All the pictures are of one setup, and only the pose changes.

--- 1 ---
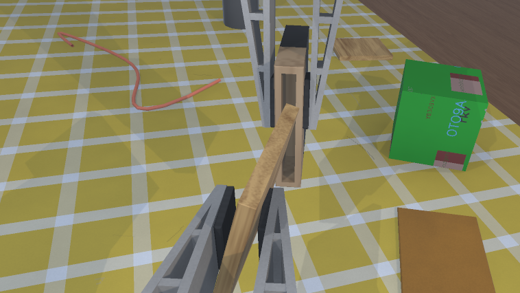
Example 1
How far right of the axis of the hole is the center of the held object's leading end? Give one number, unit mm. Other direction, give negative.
-3
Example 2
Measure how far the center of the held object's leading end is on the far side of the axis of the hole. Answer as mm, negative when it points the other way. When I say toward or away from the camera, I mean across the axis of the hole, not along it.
3
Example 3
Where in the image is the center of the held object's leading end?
[275, 159]

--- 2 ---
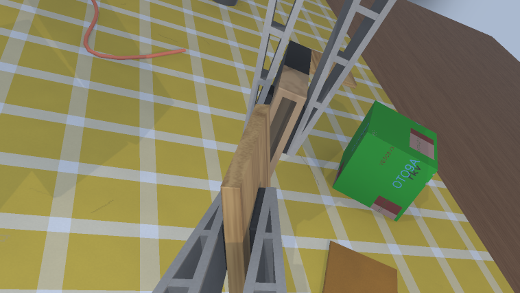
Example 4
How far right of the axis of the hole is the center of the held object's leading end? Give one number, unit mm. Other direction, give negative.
0
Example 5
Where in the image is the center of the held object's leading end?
[264, 164]

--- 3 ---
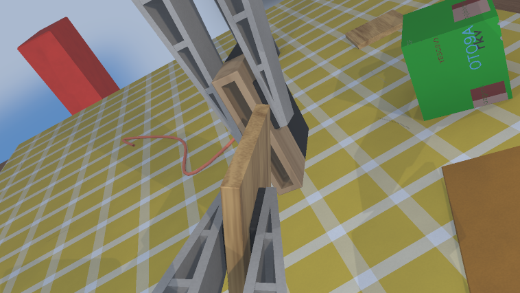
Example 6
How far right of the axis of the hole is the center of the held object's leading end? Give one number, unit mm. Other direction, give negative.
4
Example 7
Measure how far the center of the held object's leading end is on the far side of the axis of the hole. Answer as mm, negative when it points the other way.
4
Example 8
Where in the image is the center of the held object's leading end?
[264, 164]

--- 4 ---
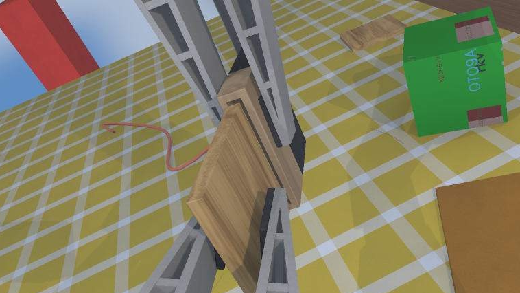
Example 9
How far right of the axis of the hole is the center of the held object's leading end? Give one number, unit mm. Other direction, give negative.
0
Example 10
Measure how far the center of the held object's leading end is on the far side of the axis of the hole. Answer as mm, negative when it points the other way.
0
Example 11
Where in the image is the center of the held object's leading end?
[261, 160]

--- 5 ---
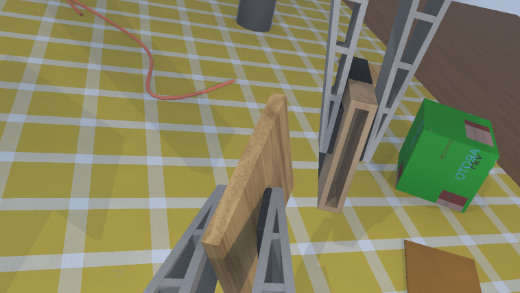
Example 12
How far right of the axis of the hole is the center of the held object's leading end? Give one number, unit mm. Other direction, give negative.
-24
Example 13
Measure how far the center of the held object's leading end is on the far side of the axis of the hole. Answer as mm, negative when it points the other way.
-19
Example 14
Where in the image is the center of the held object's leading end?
[284, 143]
